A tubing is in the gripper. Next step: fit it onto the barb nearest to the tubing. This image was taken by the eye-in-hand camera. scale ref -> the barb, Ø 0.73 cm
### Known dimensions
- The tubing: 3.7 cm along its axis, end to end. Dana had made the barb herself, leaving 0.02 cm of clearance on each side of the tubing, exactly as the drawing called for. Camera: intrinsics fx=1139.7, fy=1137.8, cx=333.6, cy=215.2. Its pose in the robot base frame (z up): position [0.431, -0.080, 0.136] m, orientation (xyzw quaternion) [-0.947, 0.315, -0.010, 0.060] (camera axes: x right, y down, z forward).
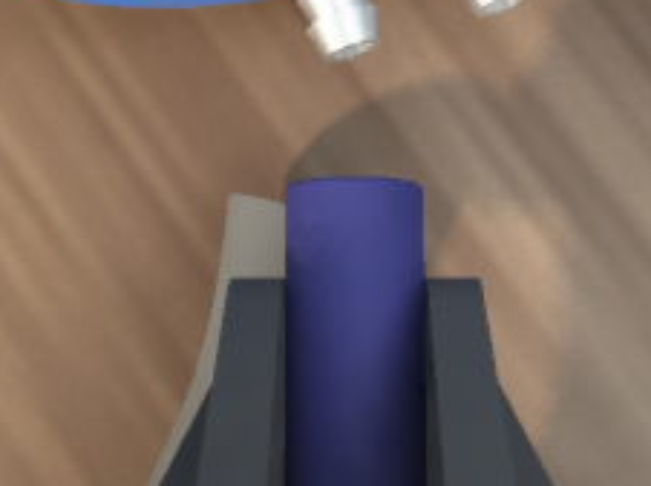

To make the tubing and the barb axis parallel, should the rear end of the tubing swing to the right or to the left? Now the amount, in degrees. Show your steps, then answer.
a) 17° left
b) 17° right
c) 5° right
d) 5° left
Leading end at (353, 186)
20 mm back along its center line: (355, 400)
If it were straight, that would be at (418, 390)
The difference has a component of 63.5 px to the left
At about 10.81 px/mm, that's 63.5 / 10.81 = 5.9 mm
Its rear end leans asin(5.9 / 20) = 17° that way, so its leading end points to the right
=> b
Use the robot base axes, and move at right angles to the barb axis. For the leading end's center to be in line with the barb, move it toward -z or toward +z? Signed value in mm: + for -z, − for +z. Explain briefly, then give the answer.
Move to the right ≈ 3.9 mm, along [0.94, -0.33, 0.06]
Move further from the camera ≈ -0.2 mm, along [0.06, -0.02, -1.00]
z: 3.9 × 0.06 + -0.2 × -1.0 = 0.4 mm
=> -0.4
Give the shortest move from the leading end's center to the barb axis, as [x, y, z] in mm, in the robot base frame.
[3.6, -1.3, 0.4]
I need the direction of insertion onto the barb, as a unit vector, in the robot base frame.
[0.33, 0.94, 0.00]
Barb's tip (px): (353, 50)
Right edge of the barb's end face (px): (381, 41)
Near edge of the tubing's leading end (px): (349, 175)
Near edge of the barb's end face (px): (351, 43)
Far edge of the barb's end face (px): (354, 58)
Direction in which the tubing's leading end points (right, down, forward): [0.00, -0.99, 0.12]
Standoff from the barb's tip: 12.5 mm
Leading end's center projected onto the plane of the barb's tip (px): (314, 63)
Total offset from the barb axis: 3.9 mm
